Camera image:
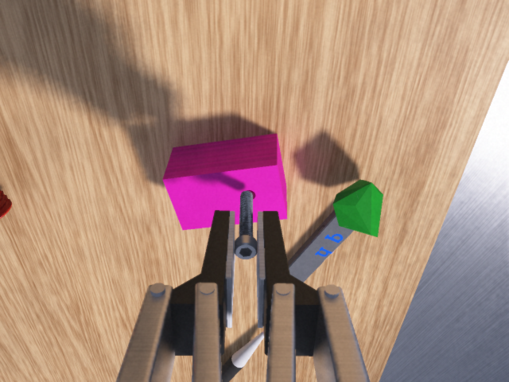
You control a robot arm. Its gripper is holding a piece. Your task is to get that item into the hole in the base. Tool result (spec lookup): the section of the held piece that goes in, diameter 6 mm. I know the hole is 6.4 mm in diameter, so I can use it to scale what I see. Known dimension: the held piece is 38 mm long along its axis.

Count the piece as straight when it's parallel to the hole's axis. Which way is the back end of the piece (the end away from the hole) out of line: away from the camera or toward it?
Toward it

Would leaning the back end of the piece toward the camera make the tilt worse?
Yes

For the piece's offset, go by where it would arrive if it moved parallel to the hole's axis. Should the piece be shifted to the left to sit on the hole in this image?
No

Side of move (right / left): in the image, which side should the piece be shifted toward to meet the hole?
Right

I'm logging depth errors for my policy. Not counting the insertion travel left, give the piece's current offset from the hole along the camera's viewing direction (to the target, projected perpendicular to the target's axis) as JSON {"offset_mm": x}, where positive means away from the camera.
{"offset_mm": -3.5}

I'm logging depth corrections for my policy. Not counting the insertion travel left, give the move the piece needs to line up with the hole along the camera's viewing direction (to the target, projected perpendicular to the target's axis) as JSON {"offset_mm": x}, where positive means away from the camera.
{"offset_mm": 3.5}

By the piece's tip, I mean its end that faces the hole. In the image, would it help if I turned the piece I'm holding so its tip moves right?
Yes

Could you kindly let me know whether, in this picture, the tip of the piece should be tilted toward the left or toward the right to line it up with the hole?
The tip should be tilted toward the right.
